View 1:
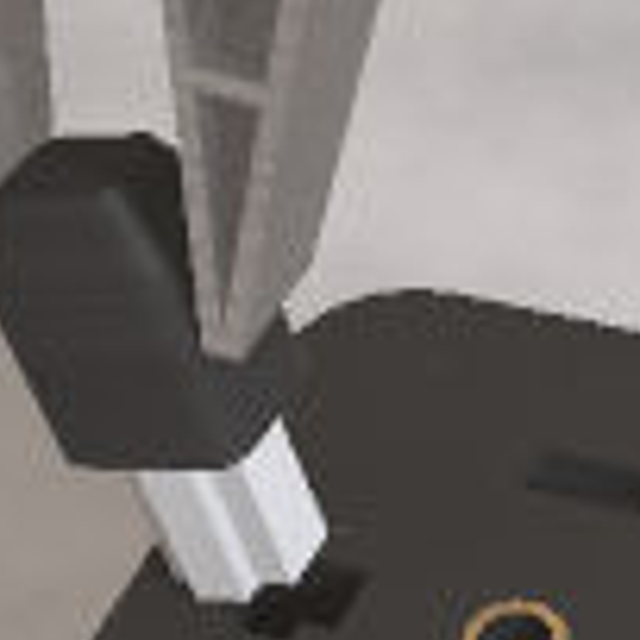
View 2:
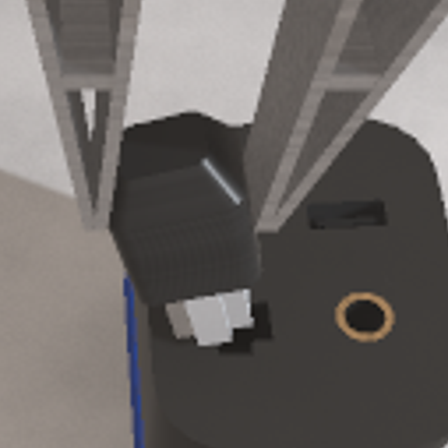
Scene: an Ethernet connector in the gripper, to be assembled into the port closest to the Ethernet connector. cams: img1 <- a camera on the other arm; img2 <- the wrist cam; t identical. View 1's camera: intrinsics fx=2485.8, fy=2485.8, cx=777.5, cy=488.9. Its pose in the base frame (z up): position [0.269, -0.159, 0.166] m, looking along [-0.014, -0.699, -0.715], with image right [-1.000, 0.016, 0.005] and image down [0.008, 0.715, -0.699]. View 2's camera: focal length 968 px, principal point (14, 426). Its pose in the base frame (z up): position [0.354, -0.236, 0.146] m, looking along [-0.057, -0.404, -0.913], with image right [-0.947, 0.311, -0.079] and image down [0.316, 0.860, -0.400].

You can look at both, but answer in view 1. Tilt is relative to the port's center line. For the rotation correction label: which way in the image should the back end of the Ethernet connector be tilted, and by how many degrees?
Right, 10.1°
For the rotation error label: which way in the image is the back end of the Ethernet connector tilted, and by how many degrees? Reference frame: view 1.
Left, 10.1°
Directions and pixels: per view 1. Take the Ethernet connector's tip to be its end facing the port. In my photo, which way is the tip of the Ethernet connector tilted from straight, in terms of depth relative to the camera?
Toward the camera
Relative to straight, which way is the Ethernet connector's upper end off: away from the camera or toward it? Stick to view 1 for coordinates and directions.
Its upper end is off away from the camera.
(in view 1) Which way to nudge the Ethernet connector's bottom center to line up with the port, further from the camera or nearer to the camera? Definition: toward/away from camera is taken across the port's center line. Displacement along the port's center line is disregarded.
nearer
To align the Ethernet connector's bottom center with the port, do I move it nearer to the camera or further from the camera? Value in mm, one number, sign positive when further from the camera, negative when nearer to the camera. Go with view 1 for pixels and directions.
-2.2
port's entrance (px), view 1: (288, 586)
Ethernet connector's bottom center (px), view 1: (253, 559)
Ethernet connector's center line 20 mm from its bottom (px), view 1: (167, 368)
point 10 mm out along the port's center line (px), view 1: (271, 504)
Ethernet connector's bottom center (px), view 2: (212, 314)
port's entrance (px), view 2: (232, 322)
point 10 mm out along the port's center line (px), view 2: (240, 289)
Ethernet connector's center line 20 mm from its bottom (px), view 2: (189, 237)
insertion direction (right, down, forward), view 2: [0.08, 0.40, 0.91]
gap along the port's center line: 1.8 mm
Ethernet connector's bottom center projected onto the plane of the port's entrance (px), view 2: (211, 320)
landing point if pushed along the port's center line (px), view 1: (256, 573)
